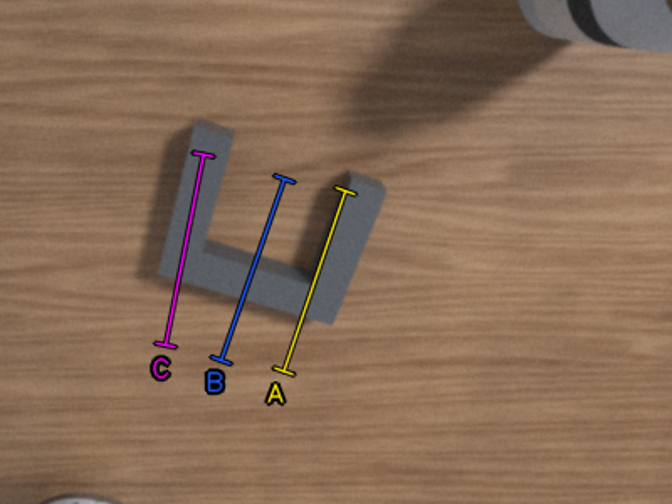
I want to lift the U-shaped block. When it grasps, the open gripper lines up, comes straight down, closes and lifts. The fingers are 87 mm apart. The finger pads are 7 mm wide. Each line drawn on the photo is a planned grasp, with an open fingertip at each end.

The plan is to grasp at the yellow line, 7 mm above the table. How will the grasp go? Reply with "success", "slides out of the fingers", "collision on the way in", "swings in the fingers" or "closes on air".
collision on the way in
